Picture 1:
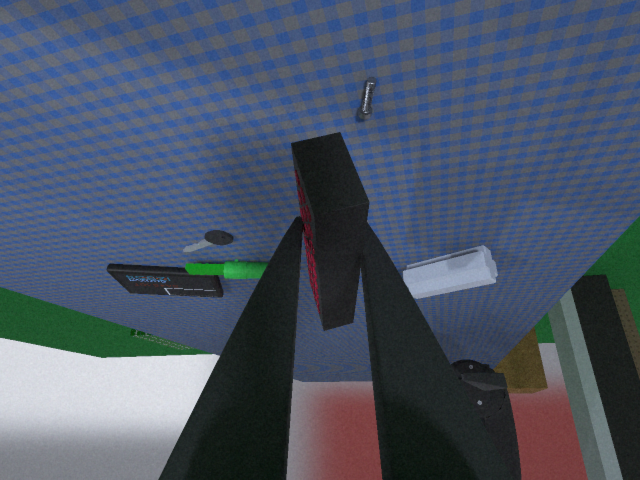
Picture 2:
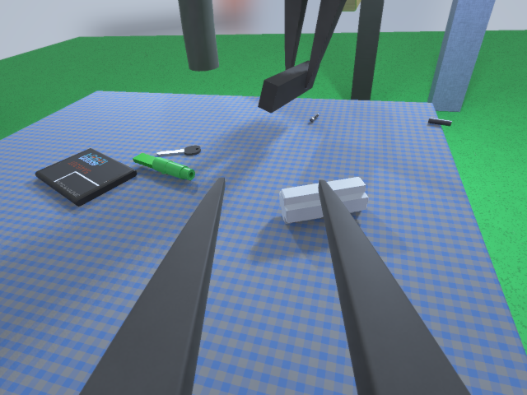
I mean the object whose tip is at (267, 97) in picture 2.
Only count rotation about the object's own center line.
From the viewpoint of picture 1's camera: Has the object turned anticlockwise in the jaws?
Yes
